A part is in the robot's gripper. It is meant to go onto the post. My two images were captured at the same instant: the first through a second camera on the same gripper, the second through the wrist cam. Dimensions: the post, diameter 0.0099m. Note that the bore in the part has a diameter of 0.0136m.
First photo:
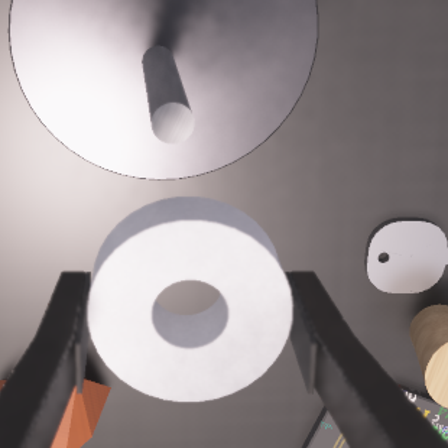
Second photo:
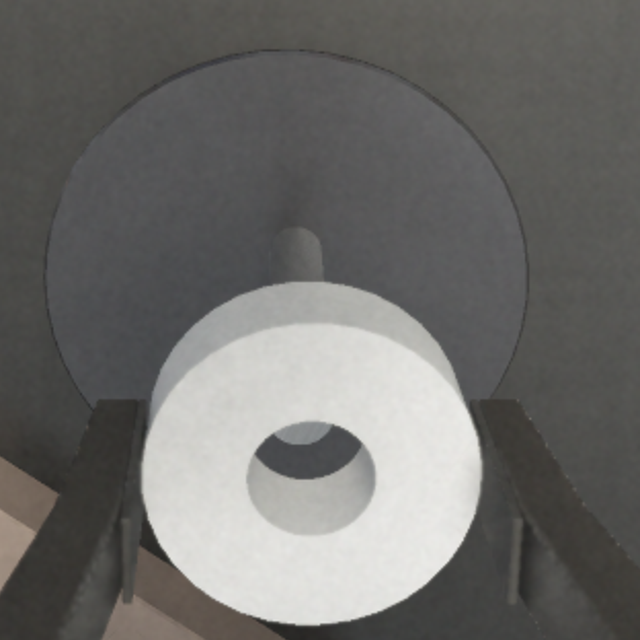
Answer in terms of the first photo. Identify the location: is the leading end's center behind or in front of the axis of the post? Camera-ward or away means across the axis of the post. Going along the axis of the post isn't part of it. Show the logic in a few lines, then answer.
The first photo: leading end at (186, 283), post at (172, 123)
The second photo: leading end at (305, 426), post at (299, 414)
Let g be the gap along the axis, d the offset away from the first photo's camera, and s the offset to the right in the first photo
s ≈ -3.8 mm
In the first photo it looks 29.7 mm out along the axis: 0.31 g + 0.95 d + 0.03 s = 29.7
In the second photo it looks 1.3 mm out along the axis: 0.48 g - 0.86 d + 0.14 s = 1.3
Solving: g = 37.9 mm, d = 19.0 mm
Final answer: behind

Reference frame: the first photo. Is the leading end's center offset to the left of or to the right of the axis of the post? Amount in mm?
3.8 mm left

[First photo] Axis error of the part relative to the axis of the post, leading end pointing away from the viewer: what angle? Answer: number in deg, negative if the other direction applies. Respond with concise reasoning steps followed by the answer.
Leading end at (186, 283)
10 mm back along its center line: (189, 312)
If it were straight, that would be at (191, 312)
The difference has a component of 0.5 px toward the viewer
At about 5.06 px/mm, that's 0.5 / 5.06 = 0.1 mm
Its back end leans asin(0.1 / 10) = 1° that way, so its leading end points away from the viewer
Final answer: 1

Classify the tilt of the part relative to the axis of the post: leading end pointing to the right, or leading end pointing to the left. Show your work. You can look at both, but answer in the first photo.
Leading end at (186, 283)
10 mm back along its center line: (189, 312)
If it were straight, that would be at (191, 312)
The difference has a component of 2.0 px to the left
At about 5.73 px/mm, that's 2.0 / 5.73 = 0.3 mm
Its back end leans asin(0.3 / 10) = 2° that way, so its leading end points to the right
Final answer: right
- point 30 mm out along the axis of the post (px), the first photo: (184, 171)
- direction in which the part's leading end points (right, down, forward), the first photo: [0.00, -0.27, 0.96]
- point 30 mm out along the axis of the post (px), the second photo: (303, 536)
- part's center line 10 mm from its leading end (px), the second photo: (311, 474)
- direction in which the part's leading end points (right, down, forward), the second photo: [0.00, -0.27, 0.96]
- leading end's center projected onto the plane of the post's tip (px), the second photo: (301, 290)
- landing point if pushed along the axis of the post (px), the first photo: (172, 202)

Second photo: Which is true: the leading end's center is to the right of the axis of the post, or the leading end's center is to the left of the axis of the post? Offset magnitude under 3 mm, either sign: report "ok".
ok

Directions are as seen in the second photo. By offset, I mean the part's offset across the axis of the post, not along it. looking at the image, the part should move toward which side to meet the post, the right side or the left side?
the left side
